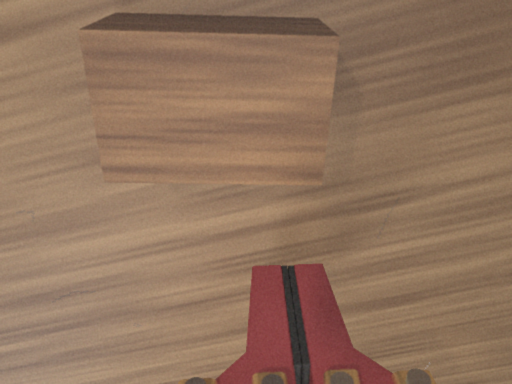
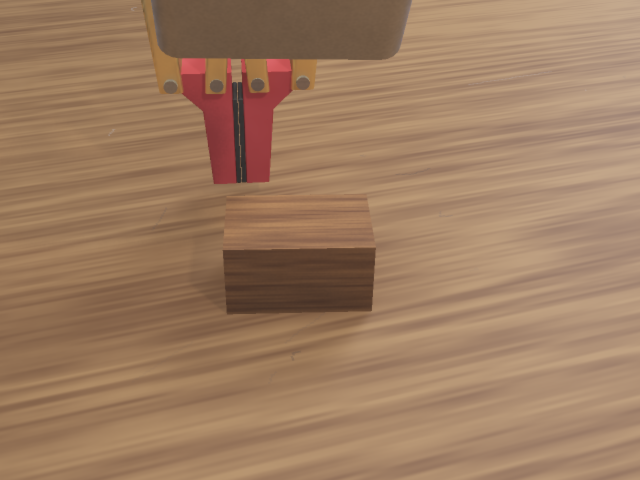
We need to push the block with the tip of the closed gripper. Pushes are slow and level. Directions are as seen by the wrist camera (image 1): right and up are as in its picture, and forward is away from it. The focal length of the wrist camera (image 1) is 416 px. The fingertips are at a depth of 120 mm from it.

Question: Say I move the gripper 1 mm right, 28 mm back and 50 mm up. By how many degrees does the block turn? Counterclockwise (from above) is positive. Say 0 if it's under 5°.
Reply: 35
